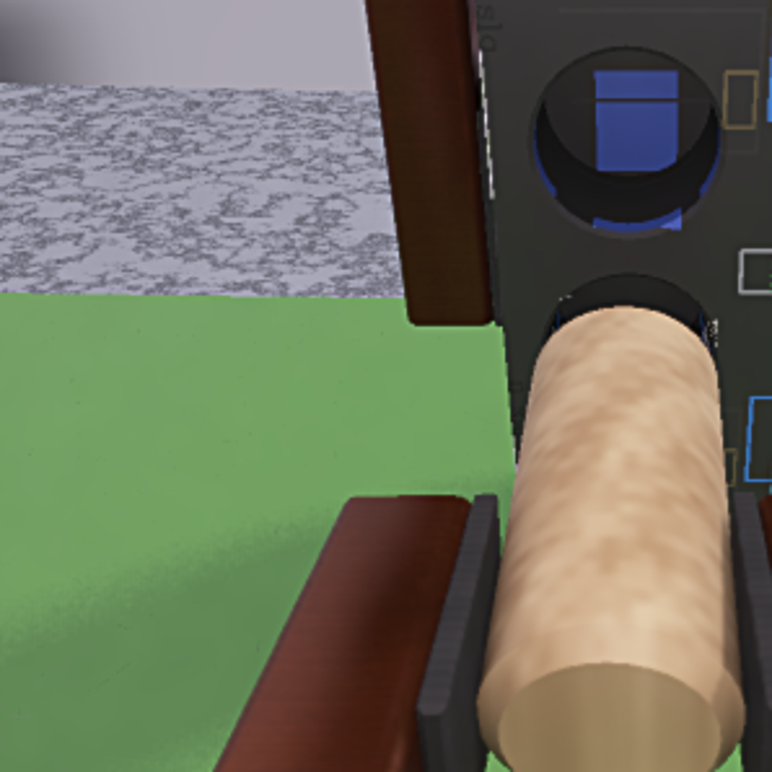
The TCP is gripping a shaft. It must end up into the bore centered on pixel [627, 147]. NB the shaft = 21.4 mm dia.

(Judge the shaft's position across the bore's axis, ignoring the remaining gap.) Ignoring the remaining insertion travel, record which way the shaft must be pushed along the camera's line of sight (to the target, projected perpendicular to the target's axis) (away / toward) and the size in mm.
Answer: Toward, 22.0 mm
